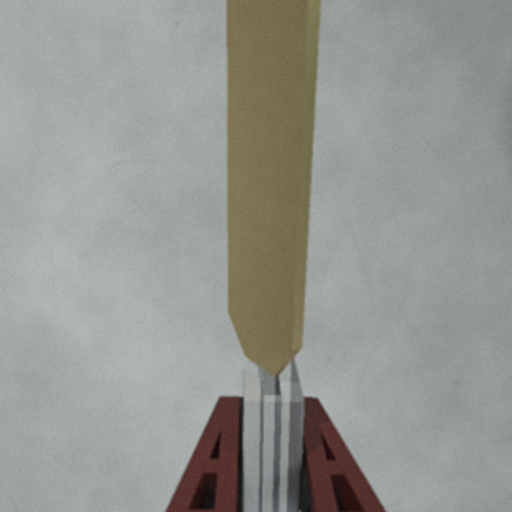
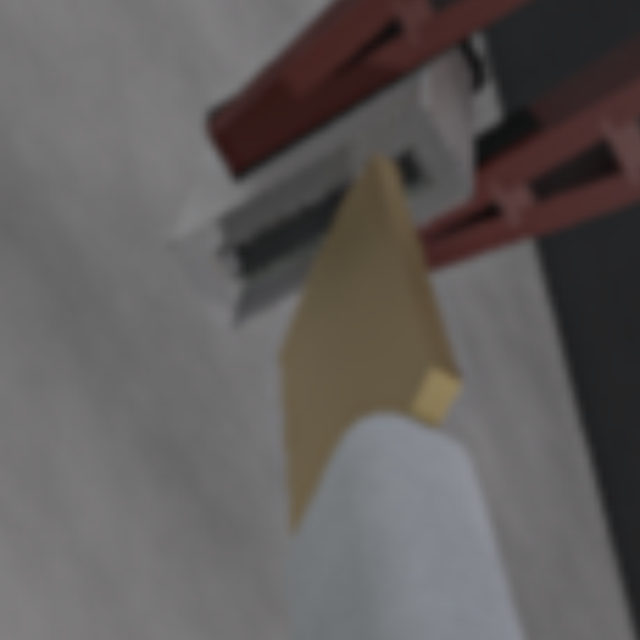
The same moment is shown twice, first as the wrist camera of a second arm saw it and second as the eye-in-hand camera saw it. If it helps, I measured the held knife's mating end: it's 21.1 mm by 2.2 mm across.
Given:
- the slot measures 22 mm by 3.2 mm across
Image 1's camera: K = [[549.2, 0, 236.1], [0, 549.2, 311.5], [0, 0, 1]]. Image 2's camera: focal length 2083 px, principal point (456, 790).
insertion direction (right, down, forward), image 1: [0.00, 0.96, 0.27]
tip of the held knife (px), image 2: (332, 238)
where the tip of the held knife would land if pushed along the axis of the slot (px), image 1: (261, 370)
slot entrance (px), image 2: (319, 221)

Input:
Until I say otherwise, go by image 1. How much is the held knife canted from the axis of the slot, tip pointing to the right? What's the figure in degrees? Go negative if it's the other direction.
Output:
0
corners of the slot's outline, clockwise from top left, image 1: (261, 351), (275, 351), (282, 393), (264, 393)
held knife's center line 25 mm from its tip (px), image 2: (344, 311)
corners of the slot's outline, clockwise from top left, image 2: (216, 259), (408, 152), (425, 181), (233, 287)

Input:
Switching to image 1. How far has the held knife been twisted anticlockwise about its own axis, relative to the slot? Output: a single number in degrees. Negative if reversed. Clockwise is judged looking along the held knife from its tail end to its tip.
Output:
+34

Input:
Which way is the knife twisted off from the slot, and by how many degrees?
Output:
Counterclockwise, 34°
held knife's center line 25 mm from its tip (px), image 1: (264, 240)

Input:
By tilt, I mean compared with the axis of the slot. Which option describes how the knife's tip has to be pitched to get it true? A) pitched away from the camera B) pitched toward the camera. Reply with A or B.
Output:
B

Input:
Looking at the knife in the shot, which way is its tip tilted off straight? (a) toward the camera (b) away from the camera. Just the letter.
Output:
b
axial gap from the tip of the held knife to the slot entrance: 1 mm
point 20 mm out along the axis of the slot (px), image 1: (272, 269)
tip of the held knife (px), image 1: (261, 365)

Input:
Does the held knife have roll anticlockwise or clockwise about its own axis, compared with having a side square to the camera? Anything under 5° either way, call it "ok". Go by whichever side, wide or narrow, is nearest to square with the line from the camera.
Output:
anticlockwise
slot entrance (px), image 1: (270, 370)
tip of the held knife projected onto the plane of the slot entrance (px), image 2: (332, 234)
